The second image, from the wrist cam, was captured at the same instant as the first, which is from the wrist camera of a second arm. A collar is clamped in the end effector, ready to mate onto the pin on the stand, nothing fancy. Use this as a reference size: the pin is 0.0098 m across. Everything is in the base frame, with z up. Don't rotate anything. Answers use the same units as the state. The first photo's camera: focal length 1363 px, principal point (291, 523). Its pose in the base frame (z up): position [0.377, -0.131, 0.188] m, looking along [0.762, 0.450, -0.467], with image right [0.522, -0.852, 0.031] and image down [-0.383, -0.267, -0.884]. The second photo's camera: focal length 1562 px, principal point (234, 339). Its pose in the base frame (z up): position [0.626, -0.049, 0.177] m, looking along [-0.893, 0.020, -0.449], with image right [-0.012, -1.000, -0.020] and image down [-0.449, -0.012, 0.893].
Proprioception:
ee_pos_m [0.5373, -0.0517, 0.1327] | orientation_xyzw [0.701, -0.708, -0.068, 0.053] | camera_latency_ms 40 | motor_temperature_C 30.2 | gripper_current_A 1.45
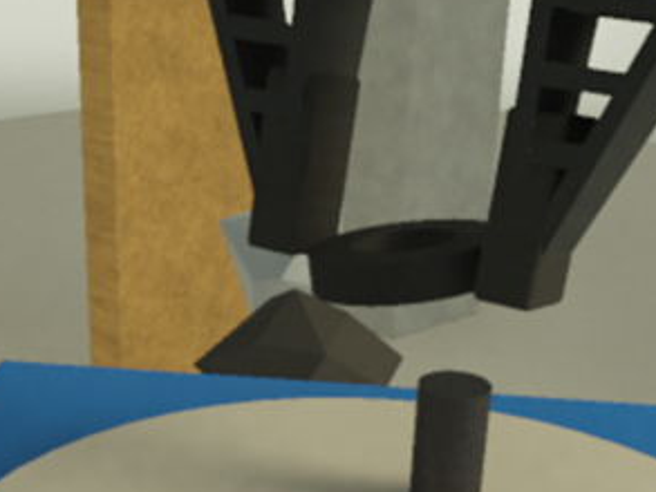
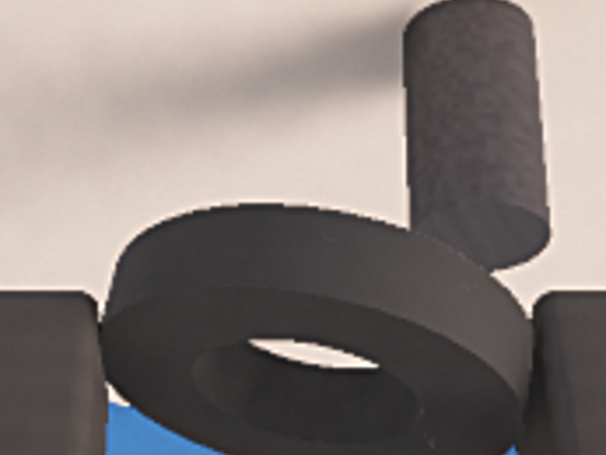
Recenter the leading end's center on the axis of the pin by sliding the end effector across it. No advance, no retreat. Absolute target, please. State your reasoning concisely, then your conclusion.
Now at [0.5373, -0.0517, 0.1327]
Move by [-0.0072, -0.0113, 0.0000]
x: 0.5373 - 0.0072 = 0.5301
y: -0.0517 - 0.0113 = -0.0630
z: 0.1327 + 0.0000 = 0.1327
Final answer: [0.5301, -0.0630, 0.1327]
